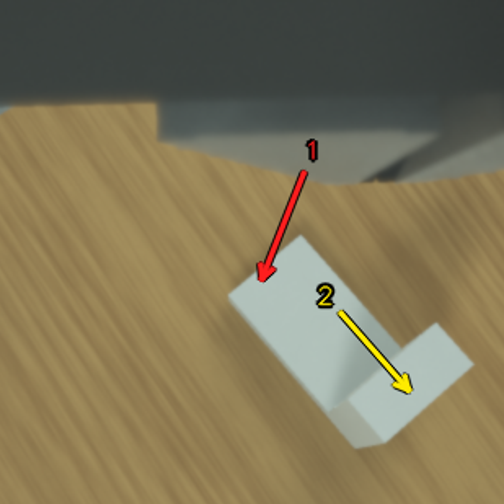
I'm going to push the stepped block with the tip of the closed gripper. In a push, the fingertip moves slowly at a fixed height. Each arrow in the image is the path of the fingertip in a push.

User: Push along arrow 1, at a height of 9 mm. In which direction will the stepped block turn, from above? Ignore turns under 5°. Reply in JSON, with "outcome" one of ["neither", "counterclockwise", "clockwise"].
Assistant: {"outcome": "counterclockwise"}

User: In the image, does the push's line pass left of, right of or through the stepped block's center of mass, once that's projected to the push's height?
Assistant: Left of it

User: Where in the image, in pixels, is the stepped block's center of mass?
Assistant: (361, 366)

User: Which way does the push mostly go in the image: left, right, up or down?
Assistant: down
